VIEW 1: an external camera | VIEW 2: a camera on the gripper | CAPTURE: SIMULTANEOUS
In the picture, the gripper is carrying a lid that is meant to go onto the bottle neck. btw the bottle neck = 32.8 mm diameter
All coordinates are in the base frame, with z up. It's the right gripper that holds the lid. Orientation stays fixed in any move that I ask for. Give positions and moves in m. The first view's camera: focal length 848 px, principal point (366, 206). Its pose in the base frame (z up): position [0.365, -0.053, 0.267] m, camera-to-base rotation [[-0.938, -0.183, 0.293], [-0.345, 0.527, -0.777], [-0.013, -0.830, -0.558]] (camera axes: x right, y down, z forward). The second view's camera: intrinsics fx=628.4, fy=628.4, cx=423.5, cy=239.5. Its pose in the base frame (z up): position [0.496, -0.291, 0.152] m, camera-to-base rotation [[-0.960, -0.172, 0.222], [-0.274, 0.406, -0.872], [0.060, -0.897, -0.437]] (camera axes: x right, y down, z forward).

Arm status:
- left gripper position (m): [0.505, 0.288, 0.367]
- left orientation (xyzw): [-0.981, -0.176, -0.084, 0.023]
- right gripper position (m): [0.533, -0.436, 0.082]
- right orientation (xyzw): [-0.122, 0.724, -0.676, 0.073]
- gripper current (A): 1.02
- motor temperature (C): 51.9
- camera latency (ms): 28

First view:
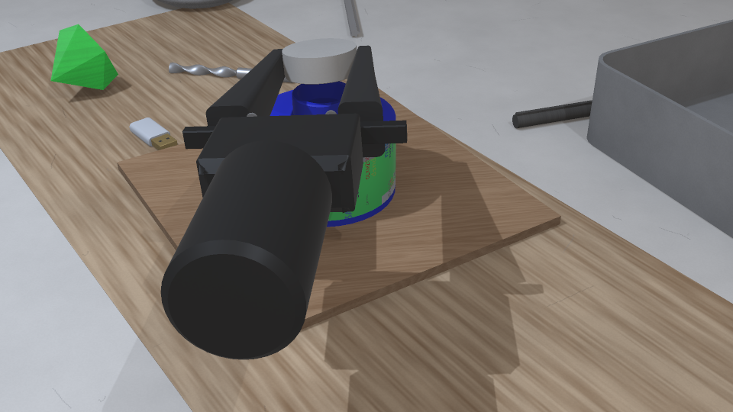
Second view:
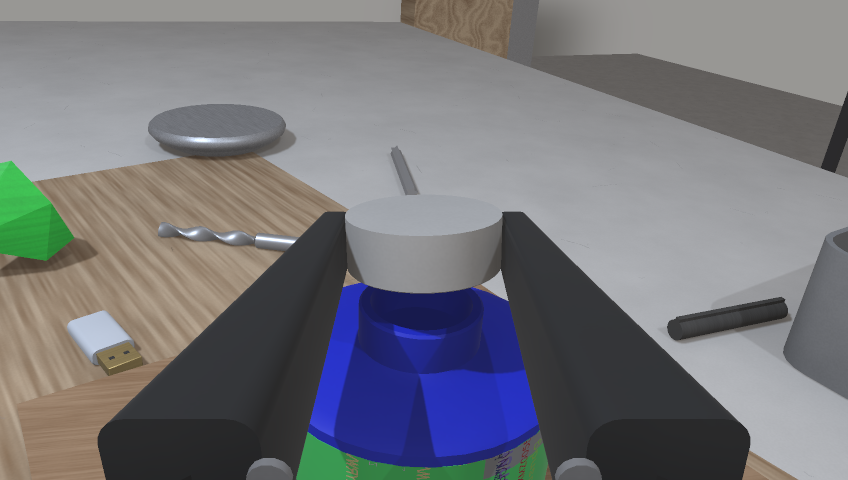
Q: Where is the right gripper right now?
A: [0.533, -0.436, 0.082]
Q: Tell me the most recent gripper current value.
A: 1.02 A
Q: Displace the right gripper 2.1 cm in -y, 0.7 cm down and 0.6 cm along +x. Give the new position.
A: [0.539, -0.457, 0.075]
